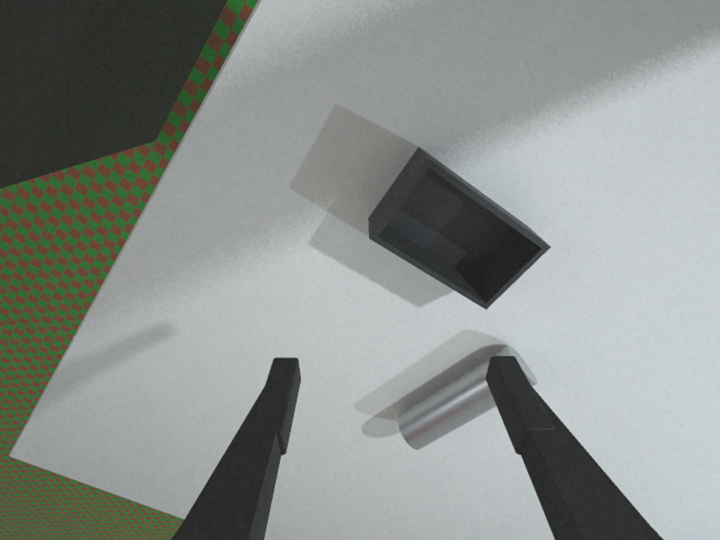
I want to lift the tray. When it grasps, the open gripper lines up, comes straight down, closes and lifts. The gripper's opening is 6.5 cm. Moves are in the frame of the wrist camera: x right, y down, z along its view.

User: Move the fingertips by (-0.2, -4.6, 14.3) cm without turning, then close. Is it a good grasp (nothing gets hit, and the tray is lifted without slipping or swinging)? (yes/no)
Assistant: no

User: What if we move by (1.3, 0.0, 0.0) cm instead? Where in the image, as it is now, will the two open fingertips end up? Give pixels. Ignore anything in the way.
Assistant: (337, 368) and (524, 367)

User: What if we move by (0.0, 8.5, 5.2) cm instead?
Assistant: (318, 508) and (448, 508)
